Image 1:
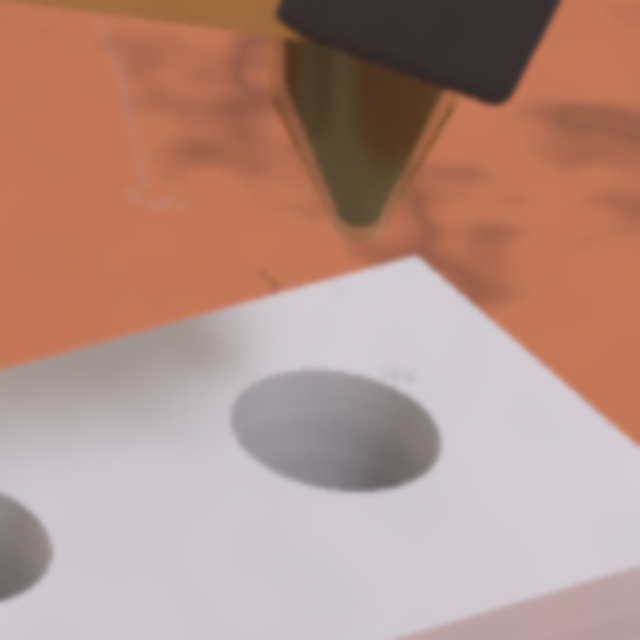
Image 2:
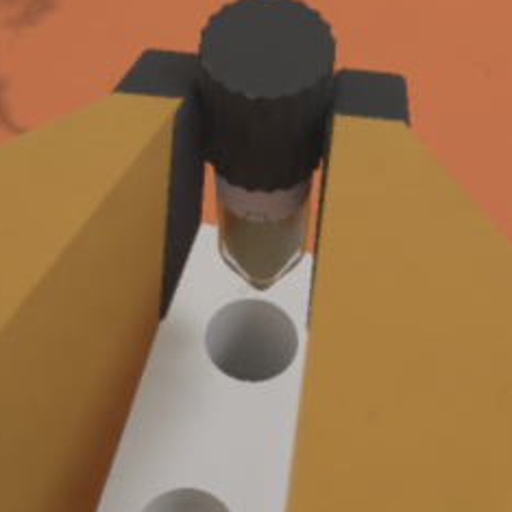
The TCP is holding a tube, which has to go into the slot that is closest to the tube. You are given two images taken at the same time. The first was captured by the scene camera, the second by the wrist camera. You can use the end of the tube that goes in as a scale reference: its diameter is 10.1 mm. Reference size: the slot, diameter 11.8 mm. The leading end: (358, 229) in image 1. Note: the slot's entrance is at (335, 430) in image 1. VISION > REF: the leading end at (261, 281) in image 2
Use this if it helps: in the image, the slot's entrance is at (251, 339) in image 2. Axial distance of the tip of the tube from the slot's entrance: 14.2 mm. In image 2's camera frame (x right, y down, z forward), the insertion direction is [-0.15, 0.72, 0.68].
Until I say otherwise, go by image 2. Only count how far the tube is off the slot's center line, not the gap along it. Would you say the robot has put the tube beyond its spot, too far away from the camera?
No
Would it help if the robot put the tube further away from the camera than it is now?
Yes
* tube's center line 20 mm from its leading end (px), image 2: (263, 183)
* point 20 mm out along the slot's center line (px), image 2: (268, 245)
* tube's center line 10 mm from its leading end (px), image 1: (364, 76)
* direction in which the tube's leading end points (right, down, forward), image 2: [-0.07, 0.68, 0.73]
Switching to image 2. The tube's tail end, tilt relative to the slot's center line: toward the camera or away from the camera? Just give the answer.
toward
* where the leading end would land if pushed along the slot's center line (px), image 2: (250, 345)
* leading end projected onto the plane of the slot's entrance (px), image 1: (322, 434)
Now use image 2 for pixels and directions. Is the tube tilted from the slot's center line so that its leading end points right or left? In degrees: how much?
4.3° right
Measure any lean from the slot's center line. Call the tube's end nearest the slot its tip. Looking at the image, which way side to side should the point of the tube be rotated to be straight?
Left
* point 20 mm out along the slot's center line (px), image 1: (386, 138)
